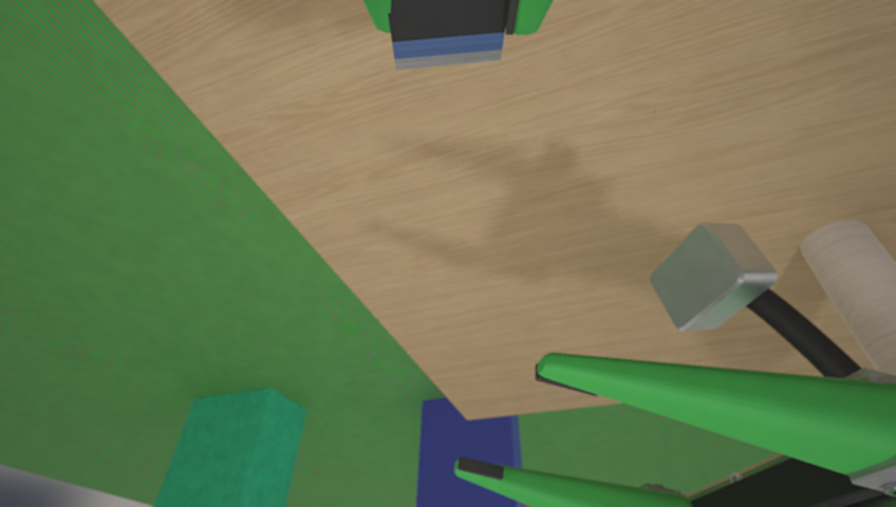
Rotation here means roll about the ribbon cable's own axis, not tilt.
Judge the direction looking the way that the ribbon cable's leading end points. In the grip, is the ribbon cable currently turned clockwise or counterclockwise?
counterclockwise
